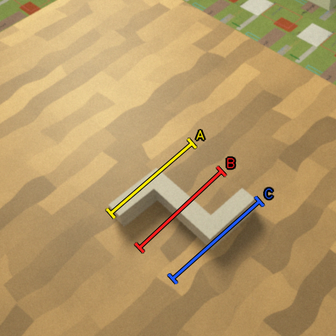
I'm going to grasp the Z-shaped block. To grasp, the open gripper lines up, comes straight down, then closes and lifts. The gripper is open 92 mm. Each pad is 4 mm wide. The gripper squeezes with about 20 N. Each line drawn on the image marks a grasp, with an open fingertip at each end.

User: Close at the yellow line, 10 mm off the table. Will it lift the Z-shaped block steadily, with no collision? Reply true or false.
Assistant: false
